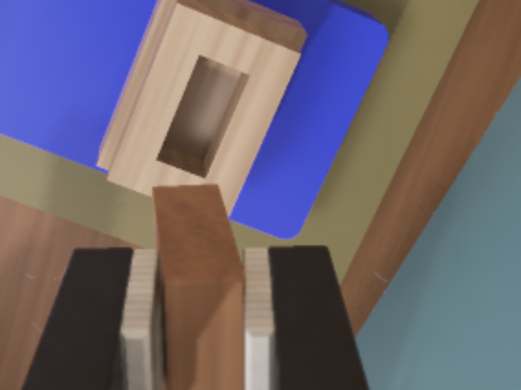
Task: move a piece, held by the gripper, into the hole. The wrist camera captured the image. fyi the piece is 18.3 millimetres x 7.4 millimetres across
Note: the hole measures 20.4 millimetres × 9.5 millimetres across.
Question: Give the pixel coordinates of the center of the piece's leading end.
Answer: (186, 258)

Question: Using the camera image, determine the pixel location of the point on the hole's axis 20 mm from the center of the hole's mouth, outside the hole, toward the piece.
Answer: (206, 150)

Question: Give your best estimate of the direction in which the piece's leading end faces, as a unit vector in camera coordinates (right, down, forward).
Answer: [-0.12, -0.37, 0.92]

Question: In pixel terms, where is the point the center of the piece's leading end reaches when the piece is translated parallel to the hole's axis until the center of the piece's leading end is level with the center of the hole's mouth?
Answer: (179, 107)

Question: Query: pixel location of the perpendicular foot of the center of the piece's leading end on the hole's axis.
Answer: (221, 273)

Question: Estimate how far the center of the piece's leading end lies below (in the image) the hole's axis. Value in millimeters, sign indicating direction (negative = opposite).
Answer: -1.9

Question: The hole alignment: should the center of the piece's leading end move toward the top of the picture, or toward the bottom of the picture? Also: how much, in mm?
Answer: 1.9 mm down

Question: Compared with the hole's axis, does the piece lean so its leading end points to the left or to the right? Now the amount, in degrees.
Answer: 3° left

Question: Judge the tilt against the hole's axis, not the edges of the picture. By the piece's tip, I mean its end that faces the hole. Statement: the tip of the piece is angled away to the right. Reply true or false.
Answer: false

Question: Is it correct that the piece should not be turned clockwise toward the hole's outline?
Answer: No

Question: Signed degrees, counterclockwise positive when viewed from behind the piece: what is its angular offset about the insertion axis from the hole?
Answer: +23

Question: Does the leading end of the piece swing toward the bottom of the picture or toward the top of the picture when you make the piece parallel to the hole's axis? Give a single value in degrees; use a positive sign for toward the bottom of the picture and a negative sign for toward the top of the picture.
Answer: +1

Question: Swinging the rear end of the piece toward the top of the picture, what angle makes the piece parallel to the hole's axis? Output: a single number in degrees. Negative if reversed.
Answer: +1
